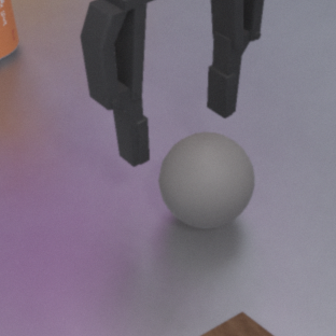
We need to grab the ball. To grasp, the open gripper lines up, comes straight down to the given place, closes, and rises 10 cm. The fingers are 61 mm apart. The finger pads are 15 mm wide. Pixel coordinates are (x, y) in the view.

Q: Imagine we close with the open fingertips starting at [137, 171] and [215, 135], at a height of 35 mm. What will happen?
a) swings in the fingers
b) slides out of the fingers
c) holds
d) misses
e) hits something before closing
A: b
